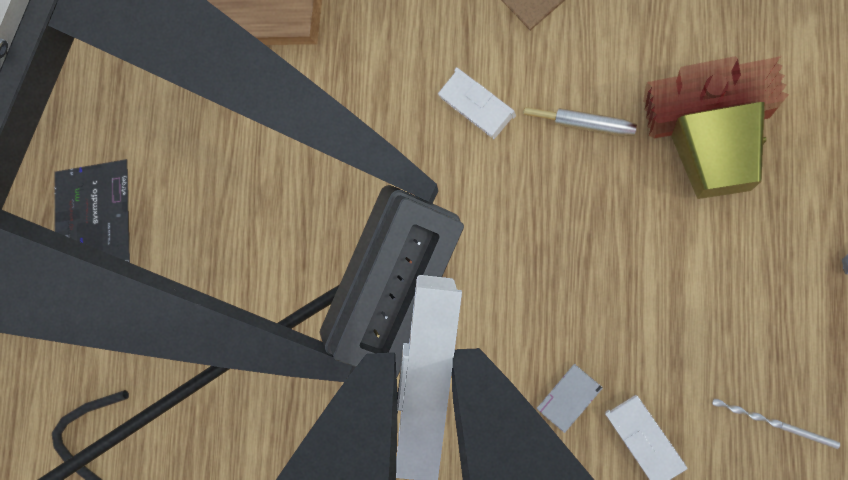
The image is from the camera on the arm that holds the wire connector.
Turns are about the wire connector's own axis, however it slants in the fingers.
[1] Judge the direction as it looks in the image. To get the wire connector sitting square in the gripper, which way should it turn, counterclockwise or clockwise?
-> Counterclockwise
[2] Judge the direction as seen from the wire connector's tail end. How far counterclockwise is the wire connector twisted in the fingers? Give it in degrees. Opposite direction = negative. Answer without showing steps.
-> -9
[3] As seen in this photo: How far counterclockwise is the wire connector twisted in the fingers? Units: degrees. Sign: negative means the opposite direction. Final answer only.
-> -9
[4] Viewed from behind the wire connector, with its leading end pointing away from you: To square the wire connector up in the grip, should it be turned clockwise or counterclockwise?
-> Counterclockwise
